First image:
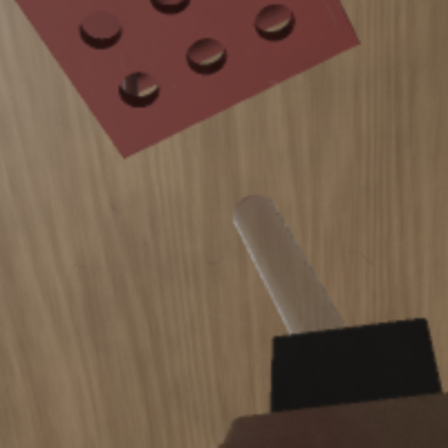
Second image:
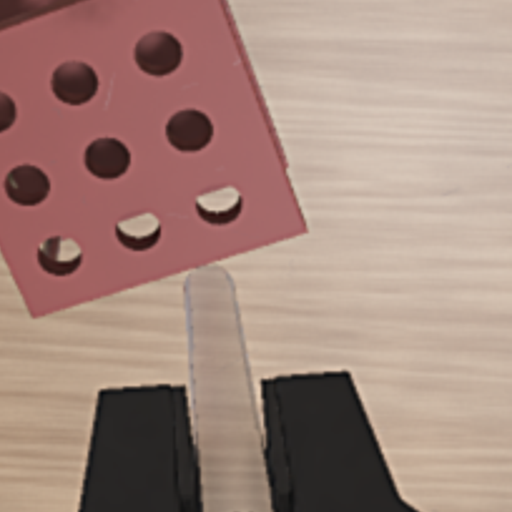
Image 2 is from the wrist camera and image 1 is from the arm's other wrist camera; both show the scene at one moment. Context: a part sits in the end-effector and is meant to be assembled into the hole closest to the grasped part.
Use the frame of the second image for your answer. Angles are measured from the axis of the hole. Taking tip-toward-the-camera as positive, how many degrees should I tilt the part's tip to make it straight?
11 degrees
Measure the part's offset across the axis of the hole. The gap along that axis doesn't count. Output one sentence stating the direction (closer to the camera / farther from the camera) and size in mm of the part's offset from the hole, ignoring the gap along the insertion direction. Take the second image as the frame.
The part is 4 mm closer to the camera.
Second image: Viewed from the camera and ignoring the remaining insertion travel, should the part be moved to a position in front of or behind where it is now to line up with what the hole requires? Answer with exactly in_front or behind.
behind
